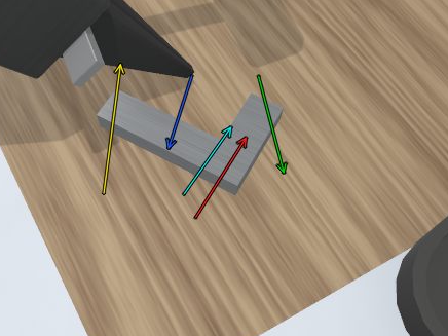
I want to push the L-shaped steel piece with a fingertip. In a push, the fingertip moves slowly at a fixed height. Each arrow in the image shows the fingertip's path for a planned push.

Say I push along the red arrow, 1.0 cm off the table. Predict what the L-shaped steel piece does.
It slides, and turns counterclockwise by about 30° (seen from above).
